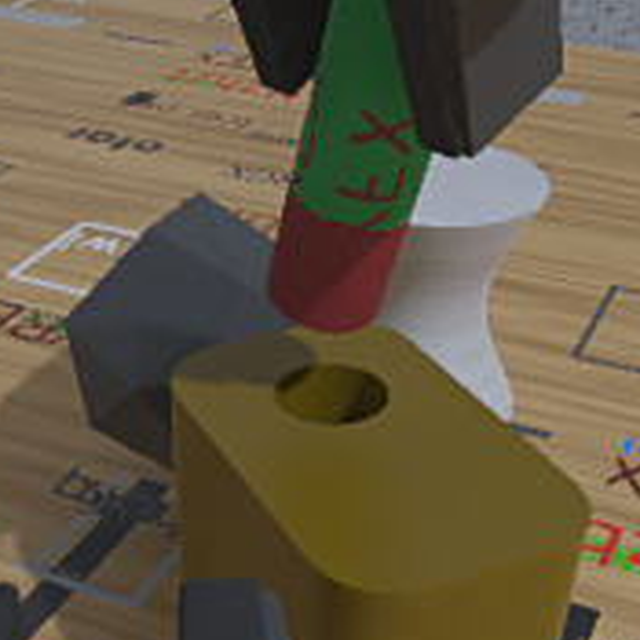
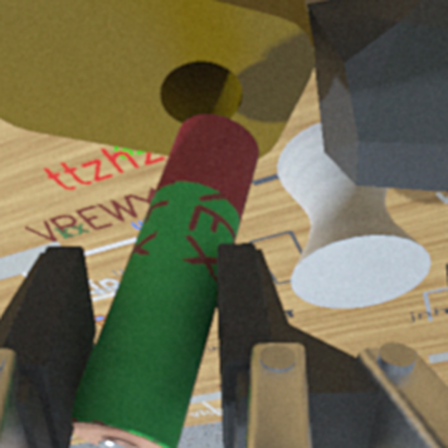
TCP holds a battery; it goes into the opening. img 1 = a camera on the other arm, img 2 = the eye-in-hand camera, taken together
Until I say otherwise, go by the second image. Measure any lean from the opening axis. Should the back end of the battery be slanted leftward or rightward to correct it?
It should be slanted rightward.
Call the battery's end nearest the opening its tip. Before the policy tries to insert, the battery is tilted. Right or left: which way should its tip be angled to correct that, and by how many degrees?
Left, 16 degrees
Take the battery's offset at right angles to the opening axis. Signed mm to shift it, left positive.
3.4 mm
